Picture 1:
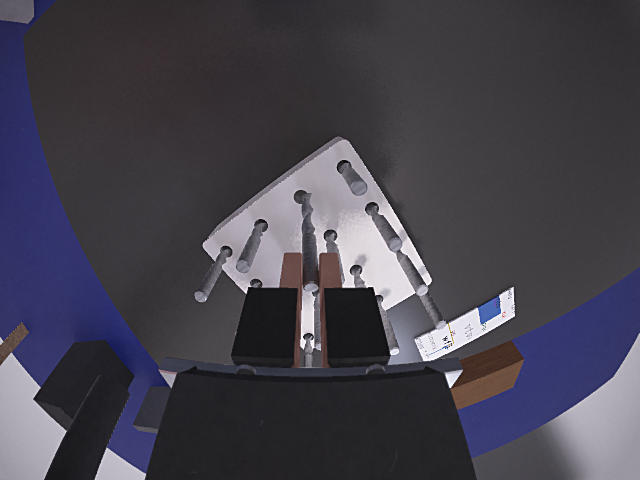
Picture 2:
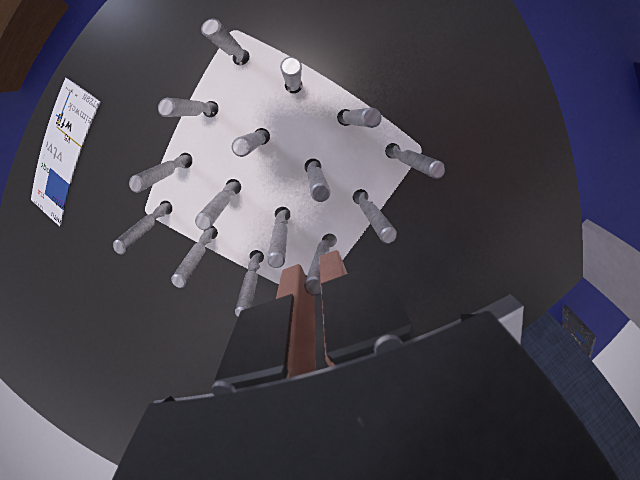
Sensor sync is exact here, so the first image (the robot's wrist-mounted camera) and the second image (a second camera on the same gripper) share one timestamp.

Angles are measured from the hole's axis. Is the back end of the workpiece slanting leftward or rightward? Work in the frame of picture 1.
It slants rightward.
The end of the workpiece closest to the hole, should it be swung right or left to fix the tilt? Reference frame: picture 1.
It should be swung right.
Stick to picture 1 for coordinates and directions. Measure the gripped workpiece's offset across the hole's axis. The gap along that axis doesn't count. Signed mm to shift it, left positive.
3.6 mm
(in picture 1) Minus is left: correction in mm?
-3.6 mm
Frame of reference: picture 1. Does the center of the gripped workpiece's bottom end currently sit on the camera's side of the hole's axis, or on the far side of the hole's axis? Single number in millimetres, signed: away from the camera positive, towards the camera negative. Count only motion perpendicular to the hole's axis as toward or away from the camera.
-1.3
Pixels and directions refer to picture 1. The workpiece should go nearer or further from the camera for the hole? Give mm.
Further, 1.3 mm.
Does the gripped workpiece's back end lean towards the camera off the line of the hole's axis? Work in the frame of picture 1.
No
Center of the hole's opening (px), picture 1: (300, 197)
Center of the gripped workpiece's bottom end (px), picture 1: (306, 195)
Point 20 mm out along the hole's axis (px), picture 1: (299, 206)
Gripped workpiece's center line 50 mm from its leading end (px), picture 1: (309, 249)
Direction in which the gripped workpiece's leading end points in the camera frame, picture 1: [-0.04, -0.67, 0.74]
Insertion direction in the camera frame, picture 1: [0.00, -0.43, 0.90]
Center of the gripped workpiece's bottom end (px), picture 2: (324, 244)
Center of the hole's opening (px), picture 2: (329, 240)
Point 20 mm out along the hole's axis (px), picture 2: (333, 256)
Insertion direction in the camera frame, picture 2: [-0.04, -0.45, 0.89]
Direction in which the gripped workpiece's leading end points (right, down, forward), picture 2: [0.10, -0.21, 0.97]
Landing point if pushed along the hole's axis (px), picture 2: (324, 244)
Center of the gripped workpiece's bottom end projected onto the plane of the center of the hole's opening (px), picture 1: (306, 195)
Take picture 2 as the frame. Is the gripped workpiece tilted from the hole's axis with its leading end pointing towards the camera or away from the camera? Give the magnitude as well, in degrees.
Away, 16 degrees
